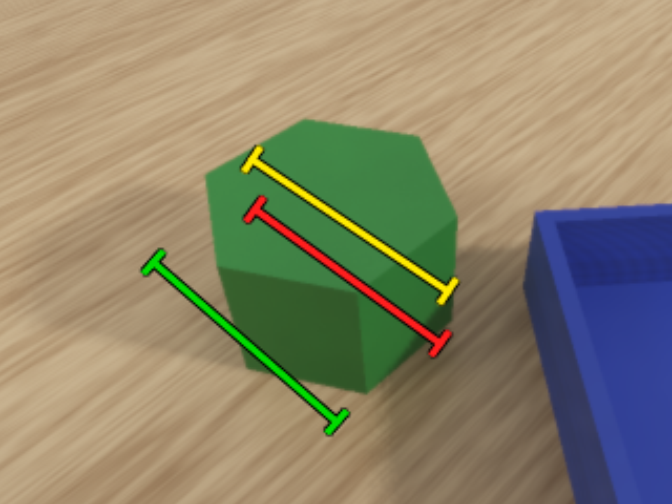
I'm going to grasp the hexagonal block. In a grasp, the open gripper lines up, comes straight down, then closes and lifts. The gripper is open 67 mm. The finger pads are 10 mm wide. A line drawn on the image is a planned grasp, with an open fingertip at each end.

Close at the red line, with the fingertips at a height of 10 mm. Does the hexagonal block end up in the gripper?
Yes.
